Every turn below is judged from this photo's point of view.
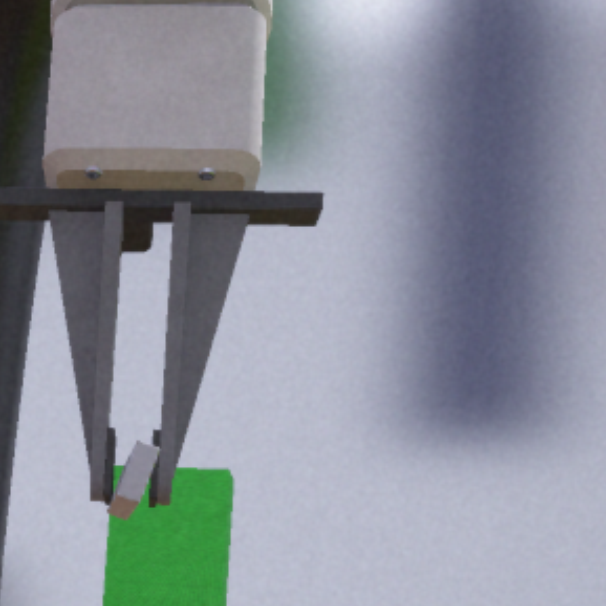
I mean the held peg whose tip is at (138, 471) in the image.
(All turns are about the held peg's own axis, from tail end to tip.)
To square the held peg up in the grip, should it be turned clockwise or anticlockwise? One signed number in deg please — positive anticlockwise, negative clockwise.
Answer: +17

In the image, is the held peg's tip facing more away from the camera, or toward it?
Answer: toward
